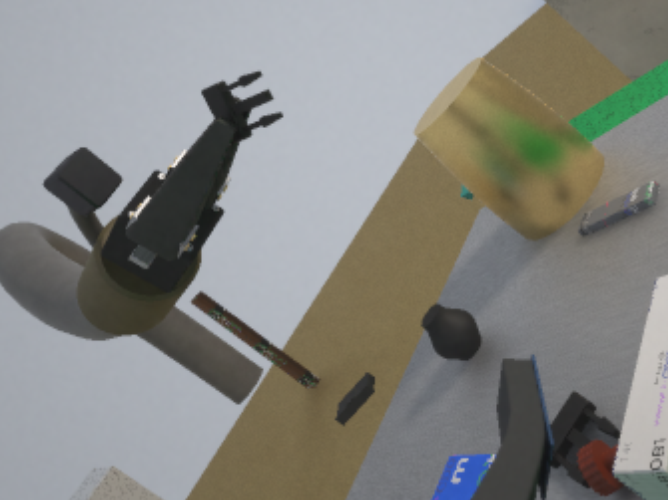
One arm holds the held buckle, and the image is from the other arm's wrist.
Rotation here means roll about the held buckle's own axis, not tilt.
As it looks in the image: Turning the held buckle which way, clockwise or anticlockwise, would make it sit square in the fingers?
Anticlockwise

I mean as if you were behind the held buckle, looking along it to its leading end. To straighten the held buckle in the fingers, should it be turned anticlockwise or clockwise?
Clockwise

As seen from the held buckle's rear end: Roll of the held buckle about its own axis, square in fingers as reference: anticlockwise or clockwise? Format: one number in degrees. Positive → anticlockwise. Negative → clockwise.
19.5

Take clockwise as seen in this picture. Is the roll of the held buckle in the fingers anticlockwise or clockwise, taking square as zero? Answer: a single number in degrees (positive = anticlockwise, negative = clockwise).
-19.5
